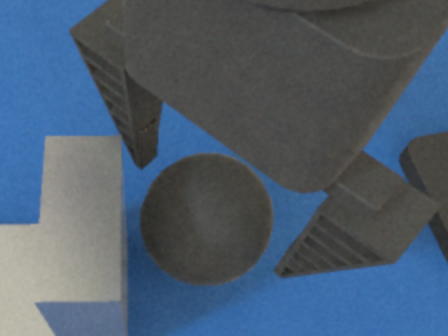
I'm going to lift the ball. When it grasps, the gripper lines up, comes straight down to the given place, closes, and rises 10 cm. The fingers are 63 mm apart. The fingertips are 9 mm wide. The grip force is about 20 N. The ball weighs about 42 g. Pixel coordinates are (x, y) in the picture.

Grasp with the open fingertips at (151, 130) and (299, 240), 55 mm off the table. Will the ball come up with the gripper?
No
